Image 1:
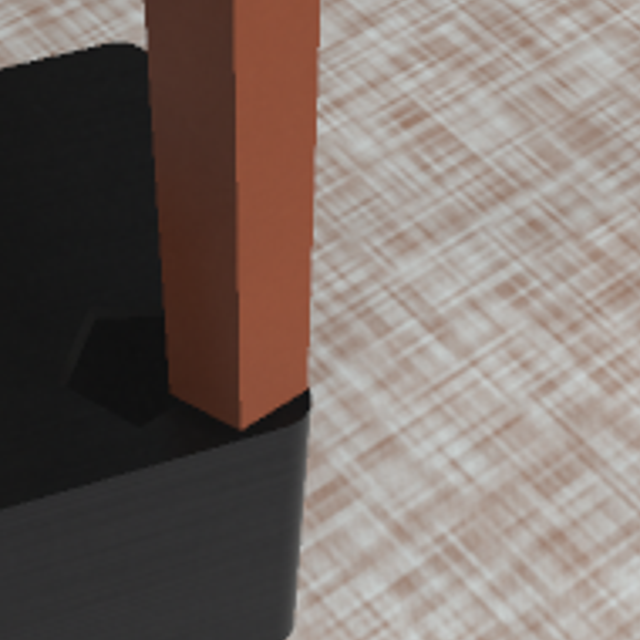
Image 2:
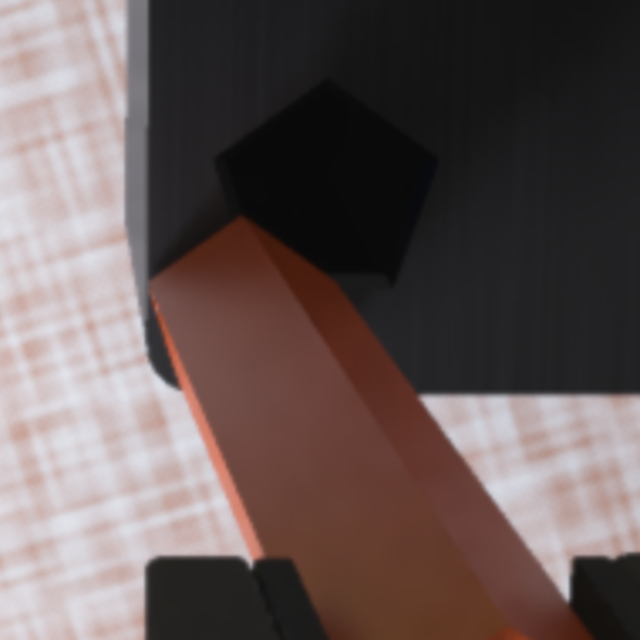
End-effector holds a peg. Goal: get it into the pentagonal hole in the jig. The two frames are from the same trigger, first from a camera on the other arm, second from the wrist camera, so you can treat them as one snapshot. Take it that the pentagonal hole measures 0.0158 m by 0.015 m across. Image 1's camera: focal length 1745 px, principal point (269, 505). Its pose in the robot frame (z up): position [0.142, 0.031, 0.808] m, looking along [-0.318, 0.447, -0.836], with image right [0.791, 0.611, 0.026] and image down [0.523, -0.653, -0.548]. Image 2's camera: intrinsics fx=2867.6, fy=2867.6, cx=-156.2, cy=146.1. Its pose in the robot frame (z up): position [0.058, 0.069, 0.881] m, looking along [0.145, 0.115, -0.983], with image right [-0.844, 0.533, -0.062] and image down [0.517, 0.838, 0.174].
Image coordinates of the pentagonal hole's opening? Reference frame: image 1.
(138, 359)

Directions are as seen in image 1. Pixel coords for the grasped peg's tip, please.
(238, 374)

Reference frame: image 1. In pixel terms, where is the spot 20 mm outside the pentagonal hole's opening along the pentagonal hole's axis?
(131, 236)

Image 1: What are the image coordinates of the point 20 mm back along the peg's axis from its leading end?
(235, 244)

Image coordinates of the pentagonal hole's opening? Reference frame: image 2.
(325, 194)

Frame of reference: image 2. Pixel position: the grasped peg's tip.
(240, 312)

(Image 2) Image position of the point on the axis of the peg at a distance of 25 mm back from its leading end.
(284, 391)

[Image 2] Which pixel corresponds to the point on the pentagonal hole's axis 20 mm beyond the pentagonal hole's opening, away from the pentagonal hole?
(353, 247)

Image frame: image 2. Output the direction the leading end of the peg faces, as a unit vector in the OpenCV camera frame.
[0.01, -0.17, 0.99]

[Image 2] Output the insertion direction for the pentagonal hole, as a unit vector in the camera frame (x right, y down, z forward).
[0.06, -0.17, 0.98]

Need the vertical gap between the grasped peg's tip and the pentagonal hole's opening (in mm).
1.5 mm

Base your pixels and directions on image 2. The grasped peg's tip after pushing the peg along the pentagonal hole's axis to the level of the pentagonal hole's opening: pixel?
(239, 307)

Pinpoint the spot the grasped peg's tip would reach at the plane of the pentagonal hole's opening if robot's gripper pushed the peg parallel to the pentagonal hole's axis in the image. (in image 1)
(237, 382)

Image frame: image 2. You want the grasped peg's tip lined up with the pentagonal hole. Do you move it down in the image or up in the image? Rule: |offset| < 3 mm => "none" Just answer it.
Up

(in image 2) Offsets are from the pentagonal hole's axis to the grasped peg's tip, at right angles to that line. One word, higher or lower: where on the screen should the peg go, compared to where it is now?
higher

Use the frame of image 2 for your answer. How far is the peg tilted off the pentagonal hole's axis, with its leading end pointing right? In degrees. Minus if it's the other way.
-3

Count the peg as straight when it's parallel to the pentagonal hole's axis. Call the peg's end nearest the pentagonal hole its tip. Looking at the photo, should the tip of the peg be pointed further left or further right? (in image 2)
It should be pointed further right.

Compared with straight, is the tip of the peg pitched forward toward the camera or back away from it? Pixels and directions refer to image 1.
The tip is pitched forward toward the camera.

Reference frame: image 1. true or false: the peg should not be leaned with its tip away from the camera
false
